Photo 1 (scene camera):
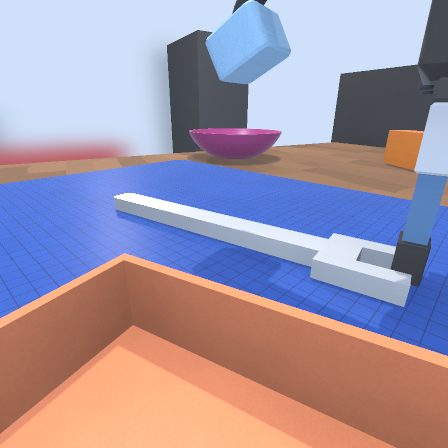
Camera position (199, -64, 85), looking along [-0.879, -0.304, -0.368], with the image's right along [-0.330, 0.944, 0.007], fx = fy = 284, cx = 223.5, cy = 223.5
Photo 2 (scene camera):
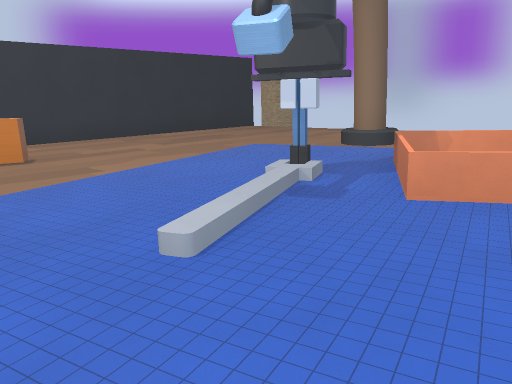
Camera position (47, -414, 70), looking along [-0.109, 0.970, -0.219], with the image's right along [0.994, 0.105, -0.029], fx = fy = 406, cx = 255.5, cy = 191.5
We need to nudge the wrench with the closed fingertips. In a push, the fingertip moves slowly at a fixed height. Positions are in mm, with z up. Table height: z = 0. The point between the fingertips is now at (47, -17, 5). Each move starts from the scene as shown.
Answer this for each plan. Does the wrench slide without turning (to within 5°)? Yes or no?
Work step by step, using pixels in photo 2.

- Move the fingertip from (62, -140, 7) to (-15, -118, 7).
Center of mass: (264, 187)
Path: (323, 191) to (218, 186)
Looking along the push, its line passes 11 mm left of the center of mass.
Pushing on the left turns it clockwise.
Answer: No

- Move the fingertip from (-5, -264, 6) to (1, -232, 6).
Center of mass: (264, 187)
Path: (173, 265) to (205, 238)
Looking along the push, its line passes 2 mm right of the center of mass.
That leaves almost no lever to turn it.
Answer: Yes

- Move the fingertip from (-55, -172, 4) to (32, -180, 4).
Center of mass: (264, 187)
Path: (141, 209) to (276, 212)
Looking along the push, its line passes 62 mm right of the center of mass.
Pushing on the right turns it counterclockwise.
Answer: No

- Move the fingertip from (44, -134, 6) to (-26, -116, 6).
Center of mass: (264, 187)
Path: (296, 192) to (204, 187)
Looking along the push, its line passes 11 mm left of the center of mass.
Pushing on the left turns it clockwise.
Answer: No

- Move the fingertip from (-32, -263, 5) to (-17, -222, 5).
Center of mass: (264, 187)
Path: (109, 265) to (174, 233)
The line of the push goes through the center of mass.
That leaves almost no lever to turn it.
Answer: Yes

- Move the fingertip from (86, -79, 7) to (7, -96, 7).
Center of mass: (264, 187)
Path: (348, 175) to (250, 180)
Looking along the push, its line passes 23 mm right of the center of mass.
Pushing on the right turns it counterclockwise.
Answer: No
